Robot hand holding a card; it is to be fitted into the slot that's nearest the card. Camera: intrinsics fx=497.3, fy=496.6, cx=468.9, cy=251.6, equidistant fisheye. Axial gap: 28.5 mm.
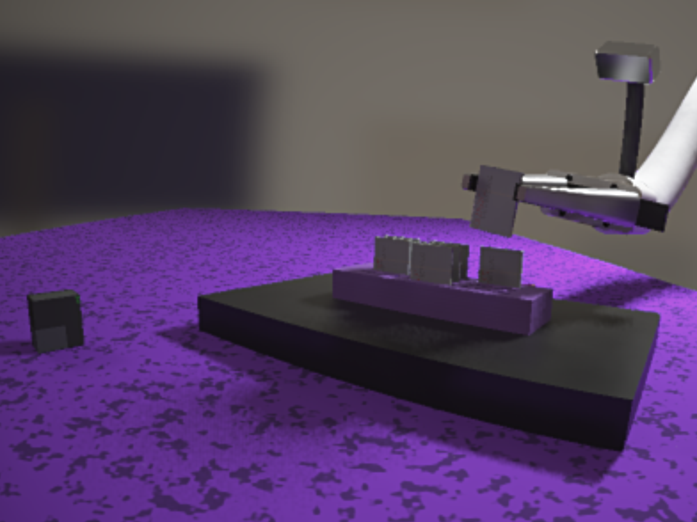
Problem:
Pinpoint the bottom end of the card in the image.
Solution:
[489, 232]
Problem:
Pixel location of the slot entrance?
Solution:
[485, 289]
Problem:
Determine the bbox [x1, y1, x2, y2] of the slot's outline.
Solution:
[460, 285, 510, 293]
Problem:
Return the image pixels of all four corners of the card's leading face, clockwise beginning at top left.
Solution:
[469, 227], [471, 227], [511, 238], [509, 238]
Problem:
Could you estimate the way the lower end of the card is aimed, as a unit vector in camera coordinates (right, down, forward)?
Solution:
[-0.18, 0.97, 0.17]
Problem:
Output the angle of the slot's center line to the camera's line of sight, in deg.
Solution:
79 degrees
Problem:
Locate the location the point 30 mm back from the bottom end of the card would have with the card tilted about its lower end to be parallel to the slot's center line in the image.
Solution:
[493, 171]
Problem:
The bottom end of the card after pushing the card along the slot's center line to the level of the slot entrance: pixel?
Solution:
[485, 289]
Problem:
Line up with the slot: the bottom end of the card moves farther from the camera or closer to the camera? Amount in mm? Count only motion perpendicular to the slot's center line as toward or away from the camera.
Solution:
Can't tell exactly from this view: somewhere between 16 mm closer and 4 mm farther. I'd look again from closer, or from another side.
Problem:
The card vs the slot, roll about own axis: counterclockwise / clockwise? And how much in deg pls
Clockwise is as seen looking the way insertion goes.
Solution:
Clockwise, 11 degrees
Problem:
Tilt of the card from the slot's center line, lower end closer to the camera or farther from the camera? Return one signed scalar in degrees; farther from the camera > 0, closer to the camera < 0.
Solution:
3
